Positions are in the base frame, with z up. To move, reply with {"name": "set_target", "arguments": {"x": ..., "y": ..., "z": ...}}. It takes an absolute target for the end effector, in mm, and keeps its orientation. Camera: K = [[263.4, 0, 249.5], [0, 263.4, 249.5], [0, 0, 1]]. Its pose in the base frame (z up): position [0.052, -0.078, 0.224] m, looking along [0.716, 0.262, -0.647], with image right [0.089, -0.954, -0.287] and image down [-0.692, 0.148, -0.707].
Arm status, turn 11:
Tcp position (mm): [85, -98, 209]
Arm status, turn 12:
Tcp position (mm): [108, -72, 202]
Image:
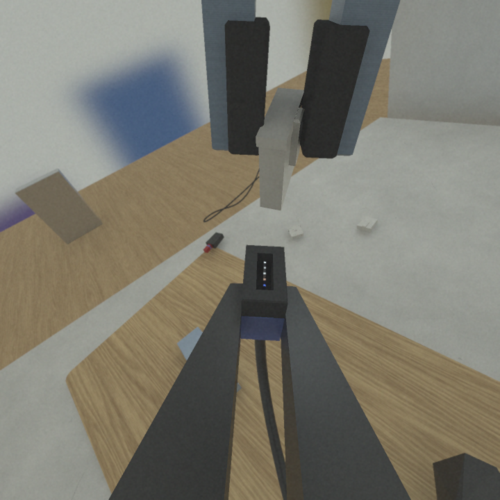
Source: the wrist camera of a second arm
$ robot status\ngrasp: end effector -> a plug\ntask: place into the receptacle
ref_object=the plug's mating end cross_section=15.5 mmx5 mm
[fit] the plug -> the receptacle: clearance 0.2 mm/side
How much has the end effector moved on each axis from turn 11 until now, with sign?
[23, 26, -7]
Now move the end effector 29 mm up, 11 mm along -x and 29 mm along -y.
{"name": "set_target", "arguments": {"x": 97, "y": -101, "z": 231}}
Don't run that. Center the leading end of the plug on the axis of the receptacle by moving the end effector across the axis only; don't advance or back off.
{"name": "set_target", "arguments": {"x": 107, "y": -71, "z": 202}}
